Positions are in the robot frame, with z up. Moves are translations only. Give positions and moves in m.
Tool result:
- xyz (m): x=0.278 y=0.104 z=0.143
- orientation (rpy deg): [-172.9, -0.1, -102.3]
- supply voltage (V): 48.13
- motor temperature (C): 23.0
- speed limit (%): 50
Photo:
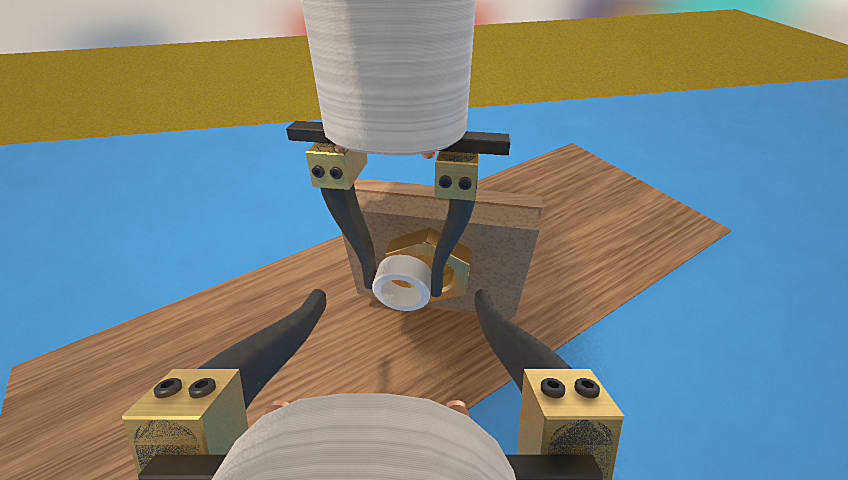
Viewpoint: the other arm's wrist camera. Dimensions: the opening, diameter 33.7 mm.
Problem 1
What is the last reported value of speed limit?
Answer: 50%
